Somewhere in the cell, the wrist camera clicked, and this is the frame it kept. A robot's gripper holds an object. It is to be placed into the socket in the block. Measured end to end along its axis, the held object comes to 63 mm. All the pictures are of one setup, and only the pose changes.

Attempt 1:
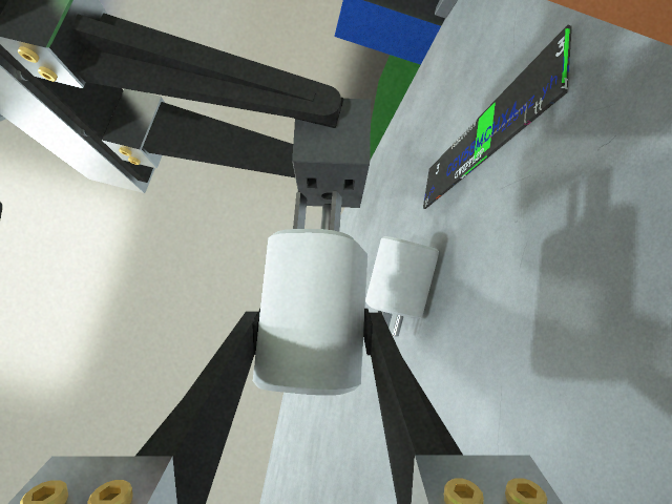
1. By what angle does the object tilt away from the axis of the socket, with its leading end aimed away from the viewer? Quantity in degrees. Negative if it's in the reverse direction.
-1
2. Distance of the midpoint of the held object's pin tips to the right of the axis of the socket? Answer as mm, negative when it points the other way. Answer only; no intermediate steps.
-2.1
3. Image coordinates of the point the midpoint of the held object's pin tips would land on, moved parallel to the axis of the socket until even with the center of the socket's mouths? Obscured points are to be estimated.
(324, 189)
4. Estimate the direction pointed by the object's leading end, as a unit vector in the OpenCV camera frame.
[0.07, -0.97, 0.22]
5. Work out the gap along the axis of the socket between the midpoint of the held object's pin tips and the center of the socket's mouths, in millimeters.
3.6

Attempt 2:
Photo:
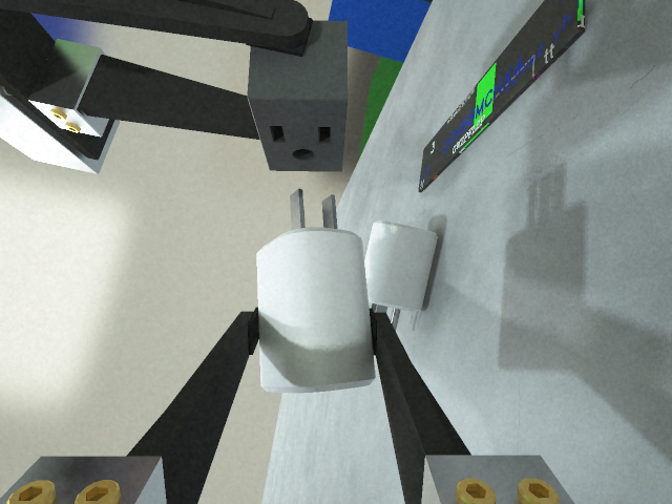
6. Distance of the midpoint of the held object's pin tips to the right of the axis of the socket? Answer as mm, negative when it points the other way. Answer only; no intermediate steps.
1.3
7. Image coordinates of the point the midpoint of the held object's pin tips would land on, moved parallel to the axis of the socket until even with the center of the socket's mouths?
(305, 188)
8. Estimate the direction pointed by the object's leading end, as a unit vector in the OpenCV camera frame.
[-0.08, -0.97, 0.24]
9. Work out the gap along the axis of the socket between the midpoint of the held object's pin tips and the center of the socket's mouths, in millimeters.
4.6

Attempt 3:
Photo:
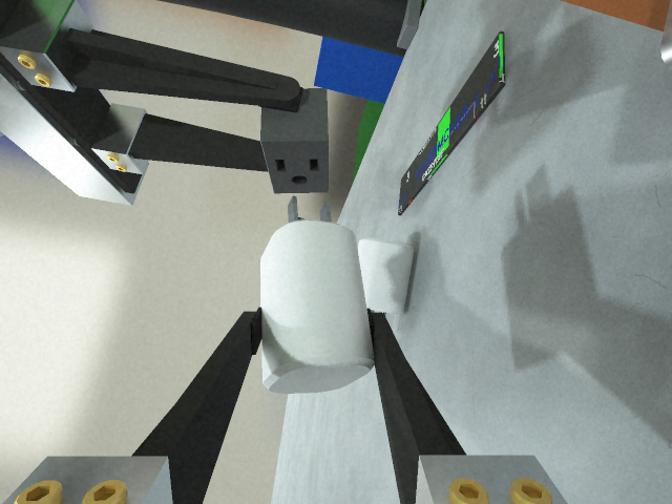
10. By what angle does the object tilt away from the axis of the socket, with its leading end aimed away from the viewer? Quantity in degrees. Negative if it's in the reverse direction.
10
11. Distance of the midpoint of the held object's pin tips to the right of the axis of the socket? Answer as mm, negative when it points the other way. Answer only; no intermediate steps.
2.0
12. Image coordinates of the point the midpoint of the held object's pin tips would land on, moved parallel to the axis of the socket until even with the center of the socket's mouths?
(303, 172)
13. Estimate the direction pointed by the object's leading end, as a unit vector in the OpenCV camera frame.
[-0.11, -0.87, 0.48]
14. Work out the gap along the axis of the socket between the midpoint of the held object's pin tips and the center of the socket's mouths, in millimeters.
17.0

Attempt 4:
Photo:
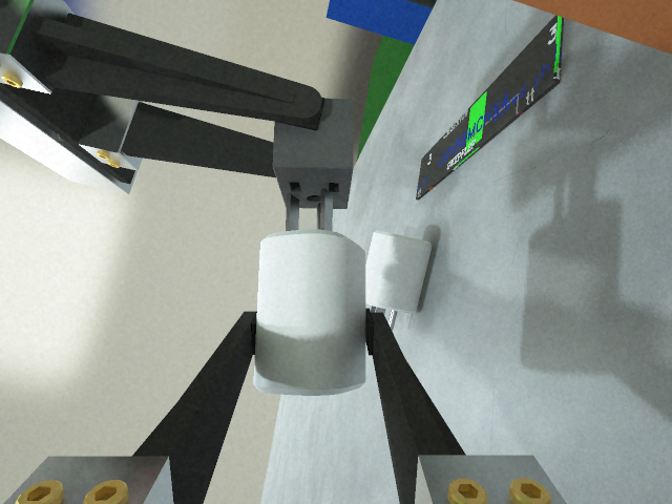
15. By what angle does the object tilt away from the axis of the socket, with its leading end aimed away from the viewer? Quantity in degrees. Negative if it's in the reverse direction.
0
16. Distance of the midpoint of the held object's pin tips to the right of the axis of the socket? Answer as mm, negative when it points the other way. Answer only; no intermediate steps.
0.5
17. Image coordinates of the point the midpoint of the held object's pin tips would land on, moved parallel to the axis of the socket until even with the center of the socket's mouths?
(316, 196)
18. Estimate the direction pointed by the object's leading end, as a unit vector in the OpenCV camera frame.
[0.01, -0.98, 0.20]
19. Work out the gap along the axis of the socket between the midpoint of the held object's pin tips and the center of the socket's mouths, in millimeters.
0.9
